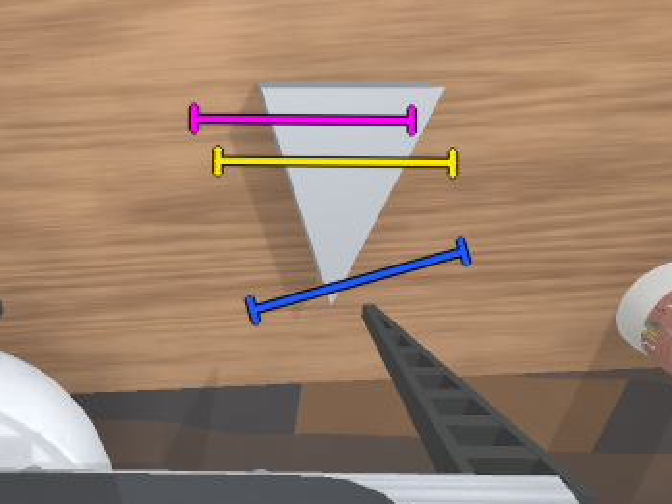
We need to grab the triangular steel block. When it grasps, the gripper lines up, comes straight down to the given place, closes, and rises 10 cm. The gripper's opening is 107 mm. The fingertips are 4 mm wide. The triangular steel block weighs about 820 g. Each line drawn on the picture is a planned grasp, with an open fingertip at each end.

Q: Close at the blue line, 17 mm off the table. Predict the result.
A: It slips out of the fingers as they lift.
